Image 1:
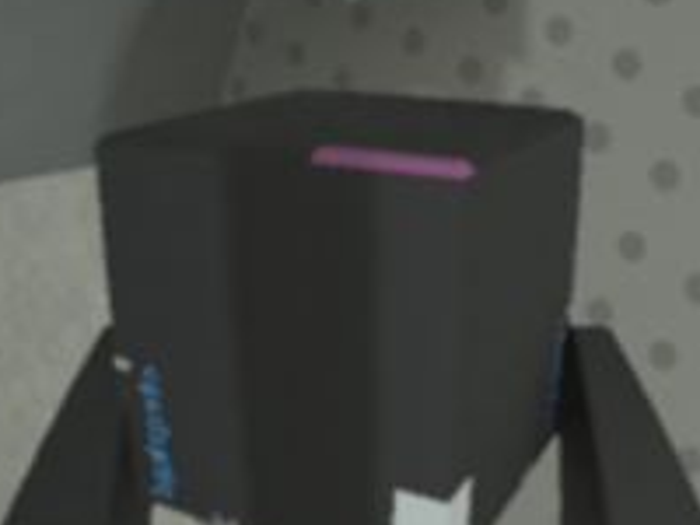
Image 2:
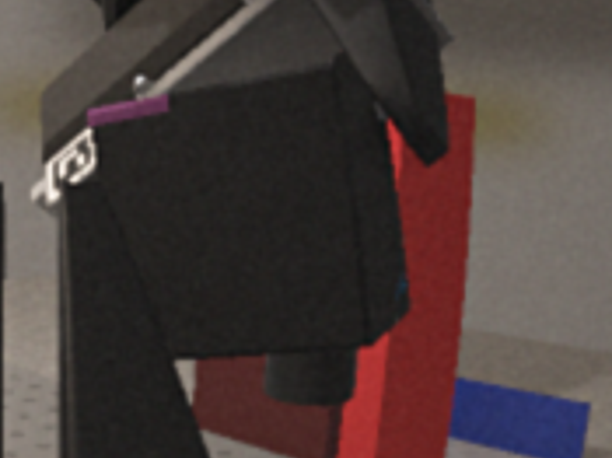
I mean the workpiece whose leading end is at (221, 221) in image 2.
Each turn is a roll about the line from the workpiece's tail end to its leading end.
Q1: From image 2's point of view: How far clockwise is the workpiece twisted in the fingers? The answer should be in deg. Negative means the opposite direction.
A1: 28
